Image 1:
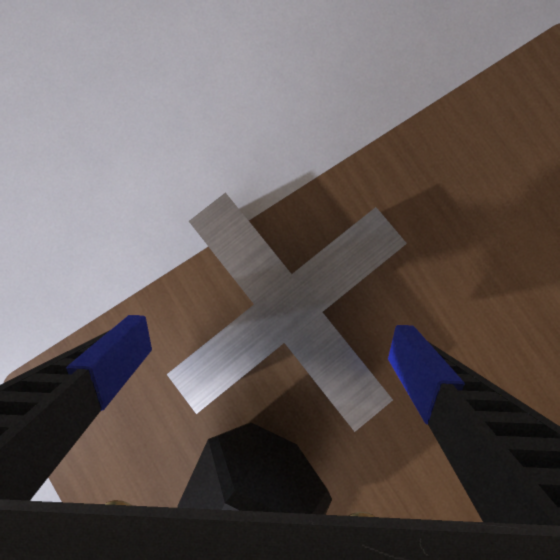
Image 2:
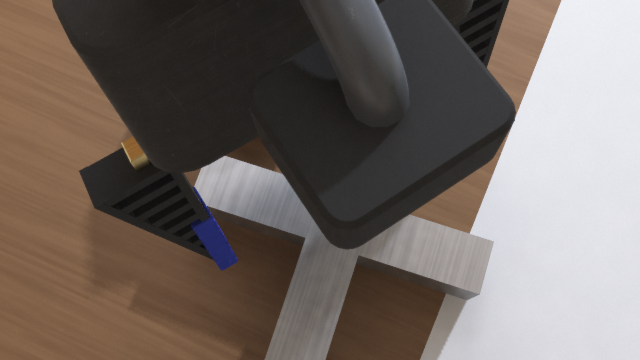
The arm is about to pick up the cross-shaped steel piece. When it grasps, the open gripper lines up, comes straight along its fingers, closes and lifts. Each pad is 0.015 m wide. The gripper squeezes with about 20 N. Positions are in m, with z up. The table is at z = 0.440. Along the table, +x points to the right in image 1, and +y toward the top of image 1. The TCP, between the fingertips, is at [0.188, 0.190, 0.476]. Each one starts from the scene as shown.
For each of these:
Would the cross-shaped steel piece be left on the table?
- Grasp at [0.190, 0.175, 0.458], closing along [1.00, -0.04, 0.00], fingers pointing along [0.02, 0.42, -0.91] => Yes
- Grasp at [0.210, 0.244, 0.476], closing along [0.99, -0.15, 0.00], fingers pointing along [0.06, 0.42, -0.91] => Yes
